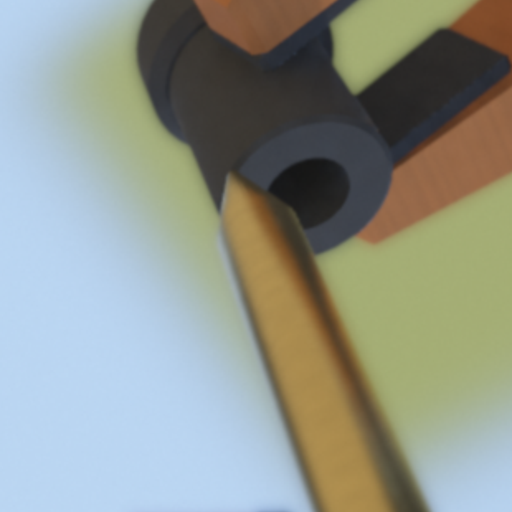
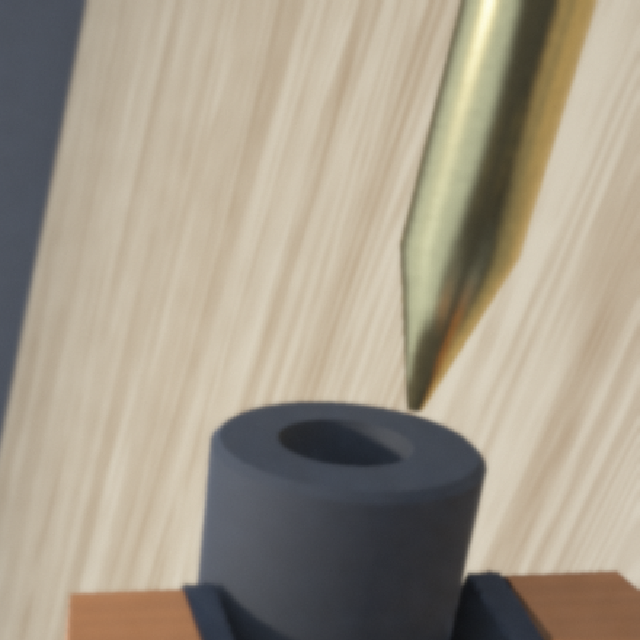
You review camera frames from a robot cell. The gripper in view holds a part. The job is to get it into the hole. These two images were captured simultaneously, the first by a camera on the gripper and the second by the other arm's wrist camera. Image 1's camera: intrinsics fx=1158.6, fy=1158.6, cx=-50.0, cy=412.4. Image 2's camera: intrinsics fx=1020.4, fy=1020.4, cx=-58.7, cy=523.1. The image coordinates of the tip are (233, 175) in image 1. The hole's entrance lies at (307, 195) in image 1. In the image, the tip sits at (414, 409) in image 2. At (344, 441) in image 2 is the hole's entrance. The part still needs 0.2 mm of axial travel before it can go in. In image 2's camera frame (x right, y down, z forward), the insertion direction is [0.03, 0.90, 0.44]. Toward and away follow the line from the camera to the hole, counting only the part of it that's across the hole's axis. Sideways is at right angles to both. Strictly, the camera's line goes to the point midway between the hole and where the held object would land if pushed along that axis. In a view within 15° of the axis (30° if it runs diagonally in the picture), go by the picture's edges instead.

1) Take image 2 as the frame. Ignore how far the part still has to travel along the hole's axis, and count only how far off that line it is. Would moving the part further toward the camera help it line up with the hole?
Yes
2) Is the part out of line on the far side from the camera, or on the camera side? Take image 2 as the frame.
On the far side from the camera, 5 mm.
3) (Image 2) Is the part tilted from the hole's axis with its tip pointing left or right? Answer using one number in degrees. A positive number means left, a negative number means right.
4.6
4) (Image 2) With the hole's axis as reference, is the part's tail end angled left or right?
Right
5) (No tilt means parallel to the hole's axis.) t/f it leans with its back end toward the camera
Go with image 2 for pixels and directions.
false
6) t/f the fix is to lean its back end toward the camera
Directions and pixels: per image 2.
true
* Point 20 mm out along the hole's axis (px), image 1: (409, 386)
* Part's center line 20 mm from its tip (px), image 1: (303, 348)
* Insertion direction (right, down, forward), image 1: [-0.07, -0.69, 0.72]
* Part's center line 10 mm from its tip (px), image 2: (471, 203)
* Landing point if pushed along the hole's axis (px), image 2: (414, 412)
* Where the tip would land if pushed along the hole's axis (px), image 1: (232, 173)
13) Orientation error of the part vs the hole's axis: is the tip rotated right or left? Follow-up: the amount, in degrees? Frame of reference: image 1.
1.1° right
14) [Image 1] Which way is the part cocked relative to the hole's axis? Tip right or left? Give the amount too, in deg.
1.1° right
